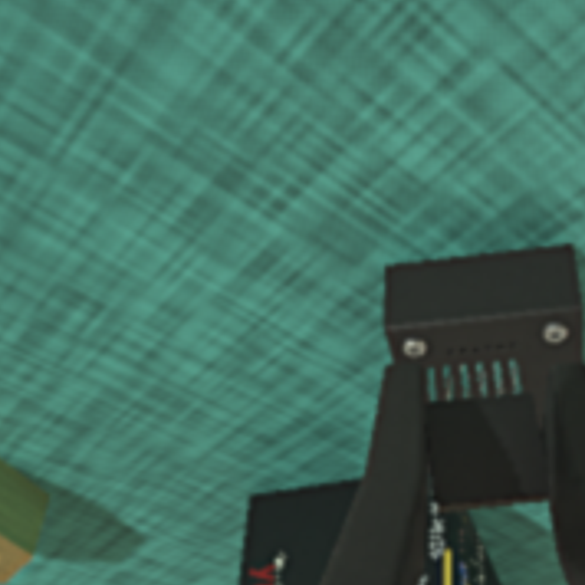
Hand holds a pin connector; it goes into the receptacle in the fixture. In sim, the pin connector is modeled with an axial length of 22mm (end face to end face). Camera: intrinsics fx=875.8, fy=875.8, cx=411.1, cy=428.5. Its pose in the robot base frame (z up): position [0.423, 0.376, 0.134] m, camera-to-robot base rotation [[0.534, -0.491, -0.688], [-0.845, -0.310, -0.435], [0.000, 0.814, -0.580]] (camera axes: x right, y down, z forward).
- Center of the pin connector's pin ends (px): [471, 365]
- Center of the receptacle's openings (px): [482, 349]
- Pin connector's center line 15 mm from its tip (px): [485, 456]
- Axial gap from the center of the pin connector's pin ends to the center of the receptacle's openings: 31 mm
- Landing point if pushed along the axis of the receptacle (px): [464, 227]
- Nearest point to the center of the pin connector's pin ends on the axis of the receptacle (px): [490, 479]

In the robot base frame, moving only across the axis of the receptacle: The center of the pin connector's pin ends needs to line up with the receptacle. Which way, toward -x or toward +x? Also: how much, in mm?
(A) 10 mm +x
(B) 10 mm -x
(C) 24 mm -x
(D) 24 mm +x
C

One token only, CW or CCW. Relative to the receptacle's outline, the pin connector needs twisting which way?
CCW

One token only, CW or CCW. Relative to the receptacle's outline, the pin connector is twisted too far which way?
CW

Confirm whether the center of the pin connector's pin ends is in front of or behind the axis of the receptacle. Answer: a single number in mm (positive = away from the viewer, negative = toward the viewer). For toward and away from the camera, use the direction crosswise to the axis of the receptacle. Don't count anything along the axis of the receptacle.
-33

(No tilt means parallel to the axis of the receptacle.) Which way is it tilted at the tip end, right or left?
left

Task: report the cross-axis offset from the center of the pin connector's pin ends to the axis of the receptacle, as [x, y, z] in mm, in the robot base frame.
[-24.5, -21.7, 0.0]

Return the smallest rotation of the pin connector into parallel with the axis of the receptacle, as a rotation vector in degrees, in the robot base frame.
[-12, 6, 0]

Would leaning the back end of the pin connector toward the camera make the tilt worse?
No
